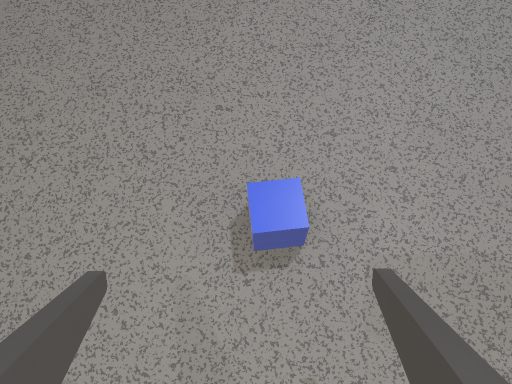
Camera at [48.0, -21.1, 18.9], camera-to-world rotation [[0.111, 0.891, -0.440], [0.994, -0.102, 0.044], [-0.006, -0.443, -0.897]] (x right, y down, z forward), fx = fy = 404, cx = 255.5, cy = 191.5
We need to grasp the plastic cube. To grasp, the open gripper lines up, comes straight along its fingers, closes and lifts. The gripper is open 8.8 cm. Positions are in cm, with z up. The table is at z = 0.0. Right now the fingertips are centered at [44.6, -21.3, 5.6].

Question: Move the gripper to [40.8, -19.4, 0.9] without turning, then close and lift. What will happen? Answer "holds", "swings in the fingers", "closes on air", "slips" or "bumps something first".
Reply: holds

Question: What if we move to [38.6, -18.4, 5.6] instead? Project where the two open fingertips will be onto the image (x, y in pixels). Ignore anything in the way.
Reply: [188, 122] and [408, 120]

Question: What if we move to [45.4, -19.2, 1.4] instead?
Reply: [190, 316] and [400, 314]

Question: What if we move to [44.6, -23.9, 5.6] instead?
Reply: [28, 287] and [296, 285]

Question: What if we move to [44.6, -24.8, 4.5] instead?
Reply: [17, 297] and [267, 295]
